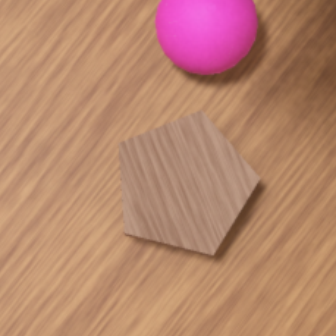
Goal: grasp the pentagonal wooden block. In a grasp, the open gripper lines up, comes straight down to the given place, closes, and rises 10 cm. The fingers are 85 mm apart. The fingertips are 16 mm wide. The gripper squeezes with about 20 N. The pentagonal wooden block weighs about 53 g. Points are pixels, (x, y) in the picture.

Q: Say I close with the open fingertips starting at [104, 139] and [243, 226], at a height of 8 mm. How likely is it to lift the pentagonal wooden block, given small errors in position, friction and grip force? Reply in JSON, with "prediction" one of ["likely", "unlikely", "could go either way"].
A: {"prediction": "likely"}
